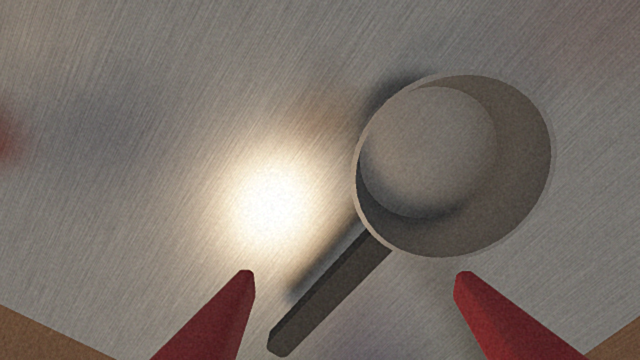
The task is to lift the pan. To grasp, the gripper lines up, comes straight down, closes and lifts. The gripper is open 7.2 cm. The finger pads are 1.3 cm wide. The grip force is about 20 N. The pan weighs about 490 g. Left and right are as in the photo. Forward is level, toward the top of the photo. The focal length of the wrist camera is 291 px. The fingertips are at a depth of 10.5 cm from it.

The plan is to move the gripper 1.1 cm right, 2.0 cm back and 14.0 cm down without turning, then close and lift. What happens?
It swings in the fingers, since they grip too far from its center of mass.

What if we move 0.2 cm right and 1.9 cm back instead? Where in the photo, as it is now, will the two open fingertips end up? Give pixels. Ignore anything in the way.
(263, 324) and (451, 326)

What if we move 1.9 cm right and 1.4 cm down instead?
(309, 260) and (488, 261)
